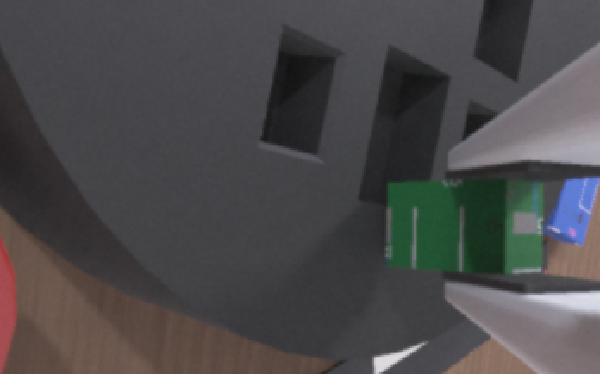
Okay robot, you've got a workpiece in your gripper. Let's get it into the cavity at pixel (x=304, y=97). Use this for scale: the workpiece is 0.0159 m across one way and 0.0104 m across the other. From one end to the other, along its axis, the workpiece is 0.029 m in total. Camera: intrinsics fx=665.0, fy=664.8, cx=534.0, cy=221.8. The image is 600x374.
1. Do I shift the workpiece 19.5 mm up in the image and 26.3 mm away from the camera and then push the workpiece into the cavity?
No. That move goes the wrong way. Tilt the workpiece's tail end 8° down in the image and 8° away from the camera, pivoting on its tip. Turn it 6° clockwise, as seen from its tail end. Move the workpiece 19.5 mm up in the image and 26.3 mm toward the camera. Then guide it straight in.
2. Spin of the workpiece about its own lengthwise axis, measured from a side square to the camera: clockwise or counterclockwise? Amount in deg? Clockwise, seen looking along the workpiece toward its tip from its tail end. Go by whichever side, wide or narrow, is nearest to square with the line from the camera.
0°
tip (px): (407, 225)
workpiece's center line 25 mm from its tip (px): (507, 226)
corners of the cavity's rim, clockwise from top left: (286, 32), (341, 57), (321, 156), (264, 142)
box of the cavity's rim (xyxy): [264, 32, 341, 156]
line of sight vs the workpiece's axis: 43°
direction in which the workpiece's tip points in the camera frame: [-0.81, -0.01, 0.59]
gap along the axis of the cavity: 3.6 mm
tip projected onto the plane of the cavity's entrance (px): (393, 222)
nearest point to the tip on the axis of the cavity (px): (320, 99)
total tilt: 12°
